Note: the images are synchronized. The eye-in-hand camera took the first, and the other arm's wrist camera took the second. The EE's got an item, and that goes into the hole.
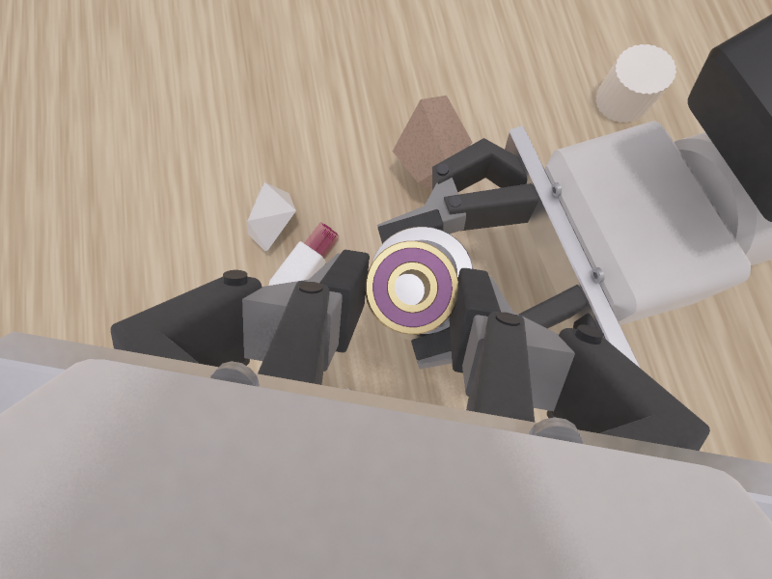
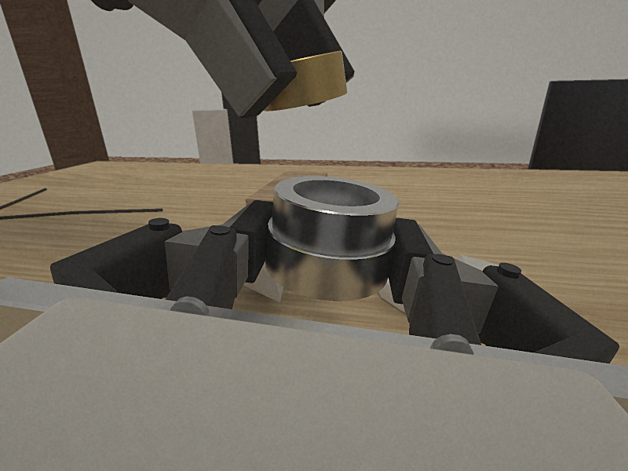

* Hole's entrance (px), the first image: (420, 273)
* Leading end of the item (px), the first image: (408, 290)
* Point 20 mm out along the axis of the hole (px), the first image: (419, 249)
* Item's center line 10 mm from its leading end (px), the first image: (412, 287)
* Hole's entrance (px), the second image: (336, 191)
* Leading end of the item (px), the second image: (304, 101)
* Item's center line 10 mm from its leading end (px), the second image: (296, 60)
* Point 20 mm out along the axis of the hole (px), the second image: (346, 116)
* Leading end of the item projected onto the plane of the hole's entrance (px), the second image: (298, 180)
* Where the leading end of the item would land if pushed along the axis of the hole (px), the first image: (411, 311)

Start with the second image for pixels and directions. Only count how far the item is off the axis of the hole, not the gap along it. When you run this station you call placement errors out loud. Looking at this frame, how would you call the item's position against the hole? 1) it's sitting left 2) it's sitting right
1

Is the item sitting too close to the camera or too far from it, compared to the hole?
Too far

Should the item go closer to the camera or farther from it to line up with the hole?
Closer

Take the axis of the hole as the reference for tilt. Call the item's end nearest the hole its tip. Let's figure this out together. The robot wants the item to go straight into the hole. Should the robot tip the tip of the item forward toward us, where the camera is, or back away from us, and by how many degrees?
Forward toward us, 5 degrees.

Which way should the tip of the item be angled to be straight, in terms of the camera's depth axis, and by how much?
Toward the camera, 5°

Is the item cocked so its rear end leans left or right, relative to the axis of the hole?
Left

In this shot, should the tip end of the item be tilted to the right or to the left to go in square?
It should be tilted to the left.
